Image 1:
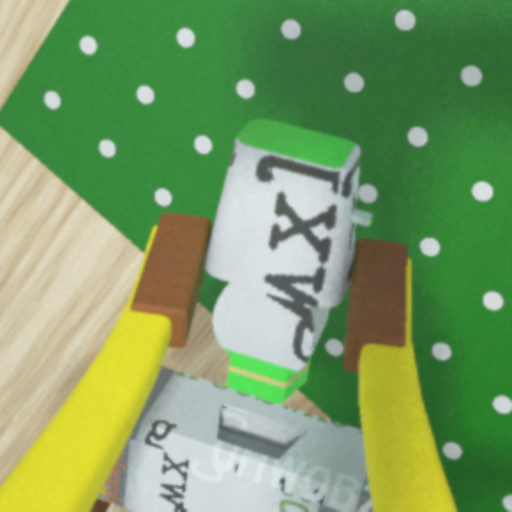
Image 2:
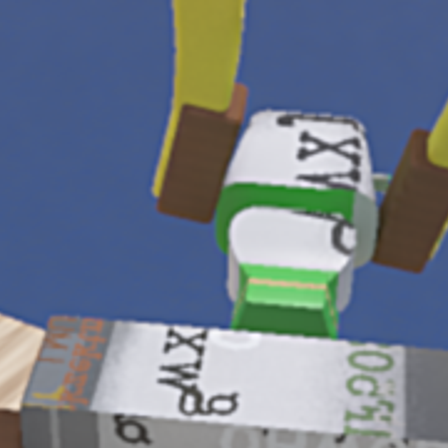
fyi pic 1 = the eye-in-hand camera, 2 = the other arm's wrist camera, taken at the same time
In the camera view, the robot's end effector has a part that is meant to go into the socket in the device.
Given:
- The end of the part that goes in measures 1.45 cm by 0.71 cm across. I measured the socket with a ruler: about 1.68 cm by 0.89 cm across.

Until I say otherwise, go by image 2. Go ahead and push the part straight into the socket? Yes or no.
Yes. It's lined up and straight, so push it straight in.
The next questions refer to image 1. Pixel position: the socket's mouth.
[255, 432]
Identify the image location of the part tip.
[260, 384]
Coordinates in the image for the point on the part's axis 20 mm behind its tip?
[275, 289]
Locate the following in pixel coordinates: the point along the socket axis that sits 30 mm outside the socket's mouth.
[277, 294]
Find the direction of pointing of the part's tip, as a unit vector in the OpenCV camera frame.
[-0.14, 0.91, 0.39]
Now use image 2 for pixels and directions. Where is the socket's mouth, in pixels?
[280, 377]
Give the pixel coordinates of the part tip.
[283, 325]
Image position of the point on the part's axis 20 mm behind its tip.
[293, 240]
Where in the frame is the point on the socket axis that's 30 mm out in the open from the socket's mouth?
[297, 242]
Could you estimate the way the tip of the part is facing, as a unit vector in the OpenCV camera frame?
[-0.08, 0.58, -0.81]
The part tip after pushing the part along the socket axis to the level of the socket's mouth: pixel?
[276, 377]
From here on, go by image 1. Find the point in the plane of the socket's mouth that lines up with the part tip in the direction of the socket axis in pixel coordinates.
[253, 431]
